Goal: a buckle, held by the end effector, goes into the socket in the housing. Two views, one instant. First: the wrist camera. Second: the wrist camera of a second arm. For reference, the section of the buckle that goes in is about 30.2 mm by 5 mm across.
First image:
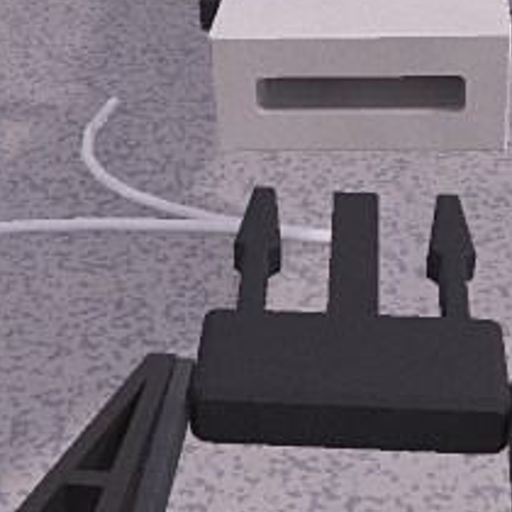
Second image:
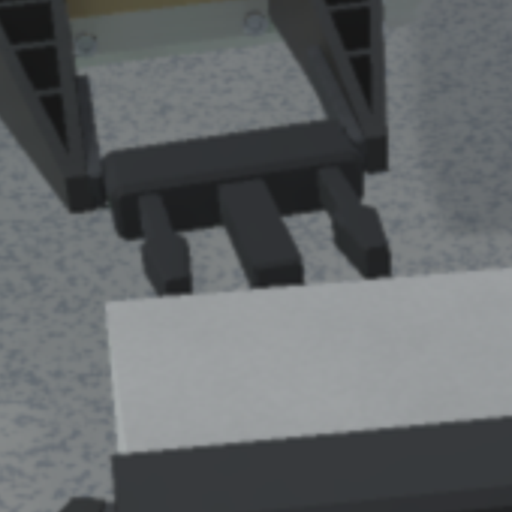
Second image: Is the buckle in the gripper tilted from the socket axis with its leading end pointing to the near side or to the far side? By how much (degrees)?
3° to the near side

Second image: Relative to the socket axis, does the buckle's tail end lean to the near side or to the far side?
Far side

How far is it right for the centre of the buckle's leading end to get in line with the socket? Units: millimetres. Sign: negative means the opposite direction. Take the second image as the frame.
2

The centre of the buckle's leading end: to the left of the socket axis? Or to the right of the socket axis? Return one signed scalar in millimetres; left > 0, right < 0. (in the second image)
2

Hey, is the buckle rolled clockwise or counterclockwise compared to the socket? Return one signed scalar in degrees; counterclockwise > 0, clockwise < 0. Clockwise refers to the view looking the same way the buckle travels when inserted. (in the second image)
-4

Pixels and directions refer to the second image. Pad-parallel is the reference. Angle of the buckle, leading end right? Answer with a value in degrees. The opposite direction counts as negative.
2

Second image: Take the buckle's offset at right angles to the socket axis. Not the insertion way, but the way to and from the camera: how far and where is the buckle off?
4 mm too far from the camera

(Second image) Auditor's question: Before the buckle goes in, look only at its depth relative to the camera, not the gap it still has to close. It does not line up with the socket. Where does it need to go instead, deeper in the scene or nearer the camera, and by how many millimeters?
Nearer the camera, 4 mm

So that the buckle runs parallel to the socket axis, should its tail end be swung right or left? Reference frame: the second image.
Right

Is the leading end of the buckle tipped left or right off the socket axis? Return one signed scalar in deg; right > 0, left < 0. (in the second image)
3

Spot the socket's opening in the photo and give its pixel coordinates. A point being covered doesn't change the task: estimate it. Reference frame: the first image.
(360, 95)

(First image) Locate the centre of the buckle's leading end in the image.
(355, 206)

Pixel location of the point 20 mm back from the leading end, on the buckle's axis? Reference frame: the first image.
(353, 294)

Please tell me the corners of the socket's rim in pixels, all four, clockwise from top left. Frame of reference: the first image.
(254, 77), (466, 75), (465, 112), (257, 114)

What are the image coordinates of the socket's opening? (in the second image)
(324, 363)

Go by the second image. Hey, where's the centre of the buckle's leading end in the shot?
(280, 281)

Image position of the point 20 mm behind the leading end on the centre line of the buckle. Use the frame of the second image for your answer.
(251, 221)

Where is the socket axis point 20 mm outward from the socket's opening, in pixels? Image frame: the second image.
(293, 277)

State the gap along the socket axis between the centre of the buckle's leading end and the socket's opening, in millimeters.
27

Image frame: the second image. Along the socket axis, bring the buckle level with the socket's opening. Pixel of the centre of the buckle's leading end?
(320, 397)

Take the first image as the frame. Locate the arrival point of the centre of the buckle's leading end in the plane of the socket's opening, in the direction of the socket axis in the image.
(364, 120)
